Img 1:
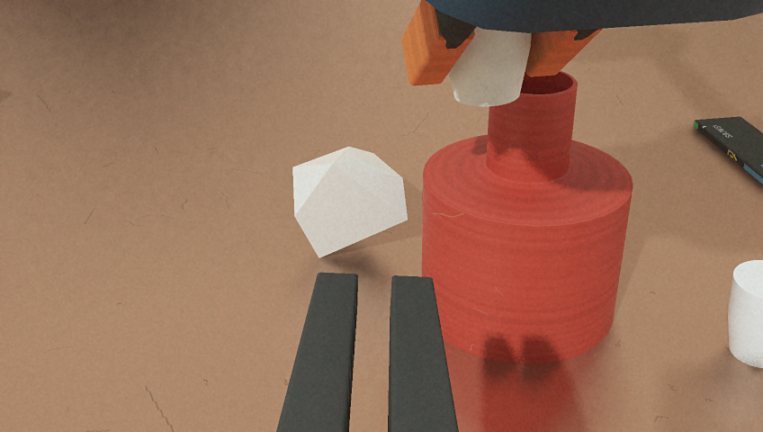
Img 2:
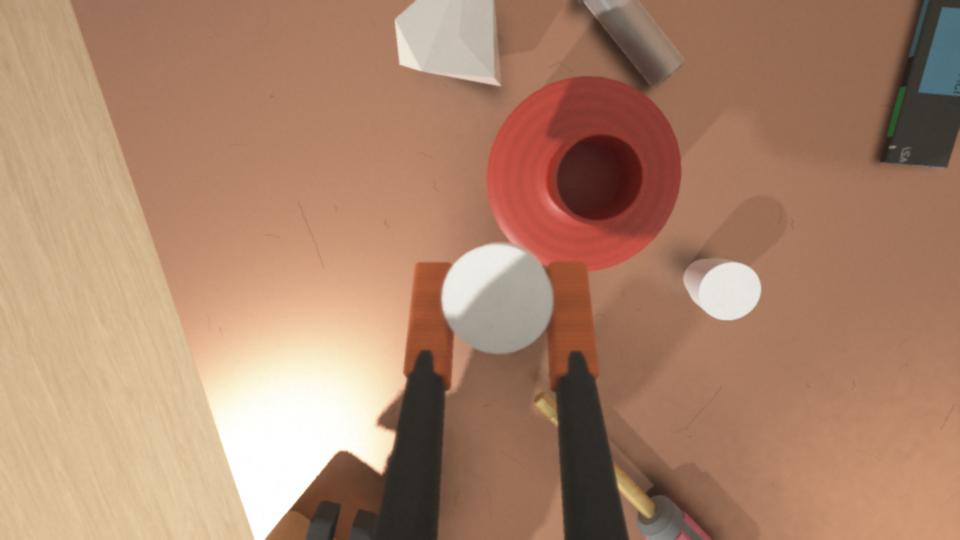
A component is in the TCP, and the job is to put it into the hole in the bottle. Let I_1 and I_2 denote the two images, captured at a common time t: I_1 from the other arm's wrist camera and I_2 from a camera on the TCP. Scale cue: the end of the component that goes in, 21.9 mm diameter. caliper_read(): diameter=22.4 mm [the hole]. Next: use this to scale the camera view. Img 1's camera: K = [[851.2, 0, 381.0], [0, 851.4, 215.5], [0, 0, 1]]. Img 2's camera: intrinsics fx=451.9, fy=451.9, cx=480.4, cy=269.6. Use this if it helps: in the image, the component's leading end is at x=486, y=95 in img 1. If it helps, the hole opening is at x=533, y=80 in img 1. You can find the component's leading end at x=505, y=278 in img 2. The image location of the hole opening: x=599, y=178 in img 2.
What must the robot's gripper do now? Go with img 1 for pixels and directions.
Swing the component's rear end 4 deg to the right, pivoting on its leading end. Shift the component 12 mm to the right and 33 mm away from the viewer. Then slide it straight in.
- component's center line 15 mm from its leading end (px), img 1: x=485, y=37
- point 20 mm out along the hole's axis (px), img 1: x=539, y=12
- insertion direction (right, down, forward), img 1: [0.01, 0.87, 0.49]
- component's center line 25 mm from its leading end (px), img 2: x=497, y=299
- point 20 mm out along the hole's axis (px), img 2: x=616, y=178
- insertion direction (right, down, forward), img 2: [0.07, -0.20, 0.98]
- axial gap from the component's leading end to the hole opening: 8 mm
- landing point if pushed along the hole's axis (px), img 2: x=505, y=272
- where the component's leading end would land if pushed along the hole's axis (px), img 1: x=485, y=123
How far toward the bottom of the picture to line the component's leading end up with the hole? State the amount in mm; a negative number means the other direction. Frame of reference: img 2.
-26
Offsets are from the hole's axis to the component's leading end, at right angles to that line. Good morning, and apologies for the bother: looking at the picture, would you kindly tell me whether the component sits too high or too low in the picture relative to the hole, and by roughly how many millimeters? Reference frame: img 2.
Too low, by 26 mm
